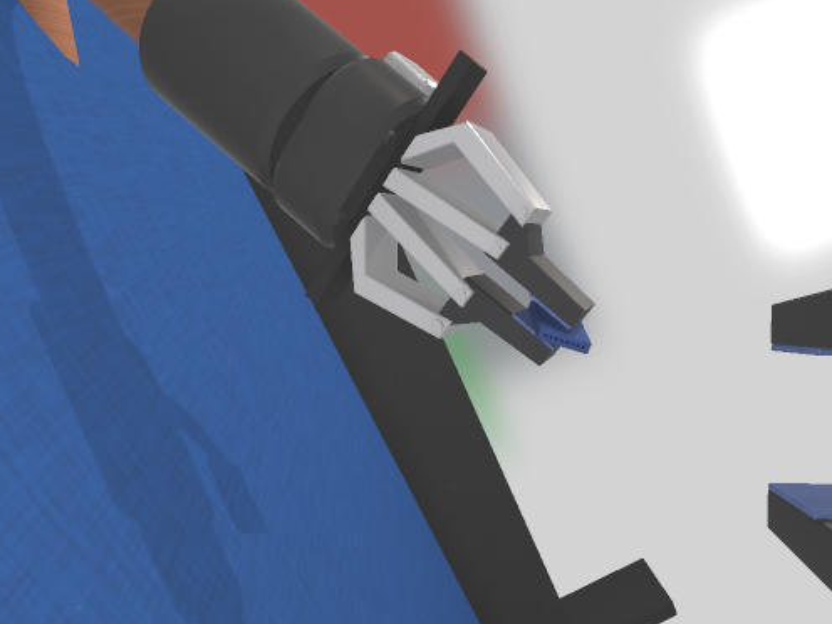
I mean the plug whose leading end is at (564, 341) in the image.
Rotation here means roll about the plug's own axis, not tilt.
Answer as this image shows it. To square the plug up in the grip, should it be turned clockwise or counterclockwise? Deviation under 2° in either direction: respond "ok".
Clockwise

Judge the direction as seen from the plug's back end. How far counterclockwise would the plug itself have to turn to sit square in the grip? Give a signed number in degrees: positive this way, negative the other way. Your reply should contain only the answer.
16

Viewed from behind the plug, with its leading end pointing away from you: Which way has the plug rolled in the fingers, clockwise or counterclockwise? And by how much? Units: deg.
16° clockwise
